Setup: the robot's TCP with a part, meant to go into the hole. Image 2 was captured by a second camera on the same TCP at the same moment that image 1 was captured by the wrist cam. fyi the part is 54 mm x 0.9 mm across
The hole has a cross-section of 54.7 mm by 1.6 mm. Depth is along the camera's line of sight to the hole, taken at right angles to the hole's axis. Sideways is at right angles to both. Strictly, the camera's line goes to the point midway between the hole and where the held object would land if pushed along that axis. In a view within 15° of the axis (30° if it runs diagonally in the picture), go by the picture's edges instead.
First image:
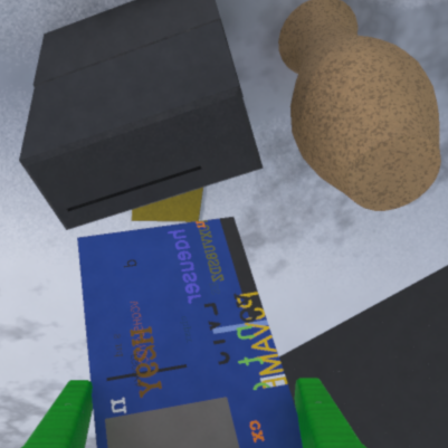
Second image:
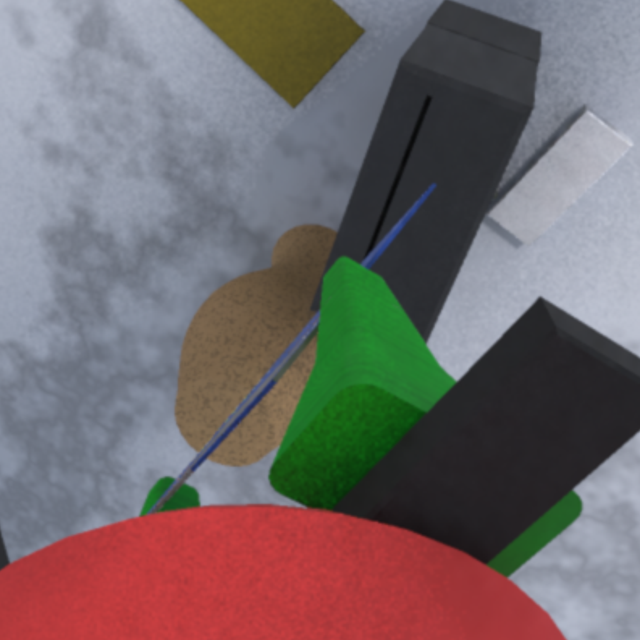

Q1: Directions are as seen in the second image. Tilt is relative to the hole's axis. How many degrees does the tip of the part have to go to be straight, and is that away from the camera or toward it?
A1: 4°, away from the camera
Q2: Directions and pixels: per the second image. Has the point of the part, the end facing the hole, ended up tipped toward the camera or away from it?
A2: Toward the camera
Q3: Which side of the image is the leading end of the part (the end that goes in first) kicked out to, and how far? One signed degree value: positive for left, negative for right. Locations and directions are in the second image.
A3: -8°
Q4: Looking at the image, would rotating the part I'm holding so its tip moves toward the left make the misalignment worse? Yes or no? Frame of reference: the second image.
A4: No
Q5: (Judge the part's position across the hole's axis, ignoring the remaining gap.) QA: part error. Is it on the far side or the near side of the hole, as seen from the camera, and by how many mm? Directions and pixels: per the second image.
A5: Far side, 8.9 mm
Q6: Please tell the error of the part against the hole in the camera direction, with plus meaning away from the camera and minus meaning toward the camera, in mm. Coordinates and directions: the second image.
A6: +8.9 mm
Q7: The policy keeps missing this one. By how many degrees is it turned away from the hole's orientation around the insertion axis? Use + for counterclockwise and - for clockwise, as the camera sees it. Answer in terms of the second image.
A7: -18°
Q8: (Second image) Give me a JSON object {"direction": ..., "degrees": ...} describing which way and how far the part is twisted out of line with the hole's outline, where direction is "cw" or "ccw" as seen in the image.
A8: {"direction": "cw", "degrees": 18}
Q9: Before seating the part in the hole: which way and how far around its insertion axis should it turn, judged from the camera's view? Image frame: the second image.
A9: counterclockwise 18°
